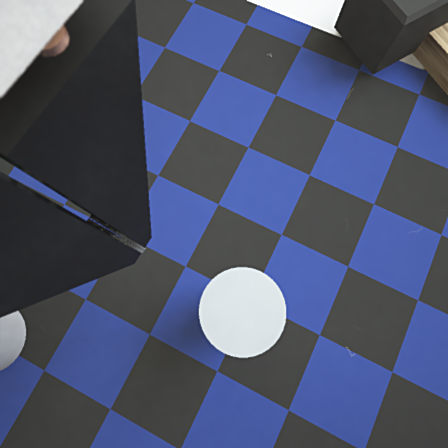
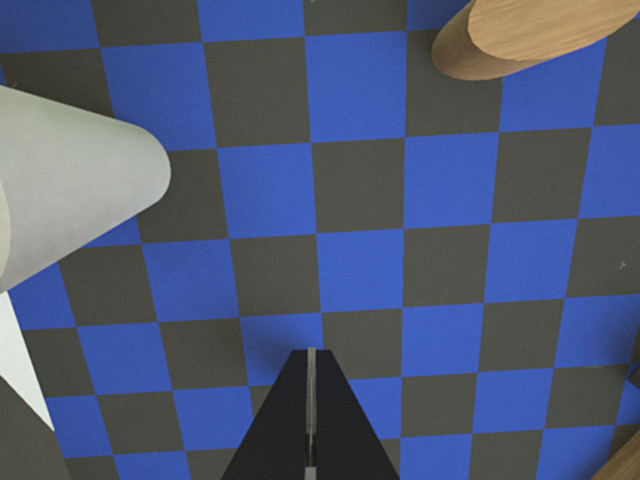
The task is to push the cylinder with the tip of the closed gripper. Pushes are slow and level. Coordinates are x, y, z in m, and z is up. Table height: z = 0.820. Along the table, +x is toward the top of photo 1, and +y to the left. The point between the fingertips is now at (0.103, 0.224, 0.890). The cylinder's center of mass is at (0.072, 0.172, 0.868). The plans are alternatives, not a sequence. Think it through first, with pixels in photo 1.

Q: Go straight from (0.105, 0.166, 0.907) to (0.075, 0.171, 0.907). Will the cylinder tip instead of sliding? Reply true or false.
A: Center of mass: (238, 308)
Path: (254, 234) to (243, 303)
The push is 0.087 m up, and the edge of the base is 0.017 m past the center of mass.
Tipping takes table friction over about 0.2, and most tables have more.
Answer: true

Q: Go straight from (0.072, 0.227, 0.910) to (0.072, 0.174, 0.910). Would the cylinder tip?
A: Center of mass: (238, 308)
Path: (108, 310) to (236, 310)
The push is 0.090 m up, and the edge of the base is 0.017 m past the center of mass.
Tipping takes table friction over about 0.2, and most tables have more.
Answer: Yes
